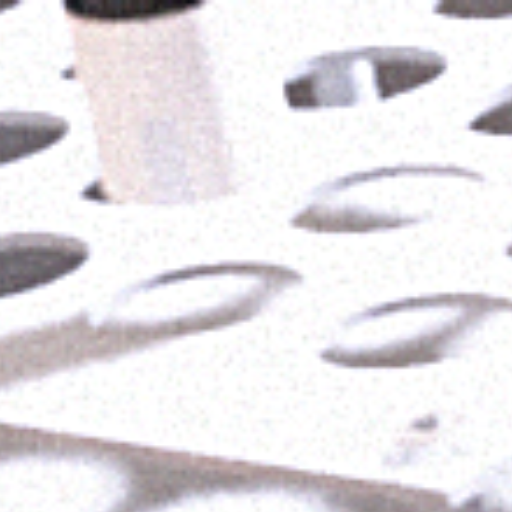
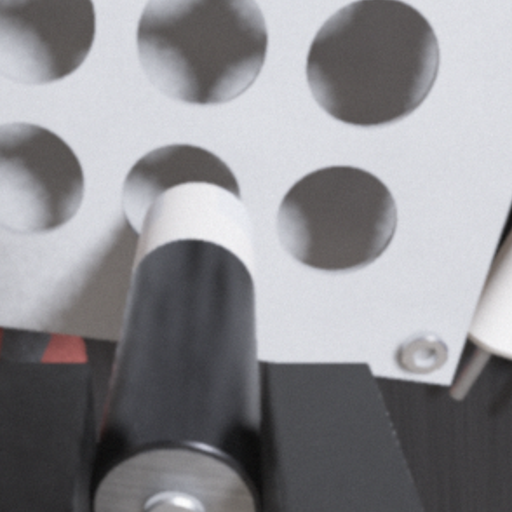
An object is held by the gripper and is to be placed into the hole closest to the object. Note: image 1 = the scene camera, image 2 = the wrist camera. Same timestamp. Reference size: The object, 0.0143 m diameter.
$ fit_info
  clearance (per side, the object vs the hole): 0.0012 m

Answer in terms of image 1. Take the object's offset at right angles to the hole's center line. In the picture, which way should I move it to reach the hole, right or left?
left
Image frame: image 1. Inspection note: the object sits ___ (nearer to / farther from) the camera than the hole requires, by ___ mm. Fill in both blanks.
Nearer to, 1.8 mm
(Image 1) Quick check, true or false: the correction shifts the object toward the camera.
False
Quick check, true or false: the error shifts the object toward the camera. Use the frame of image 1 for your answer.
True
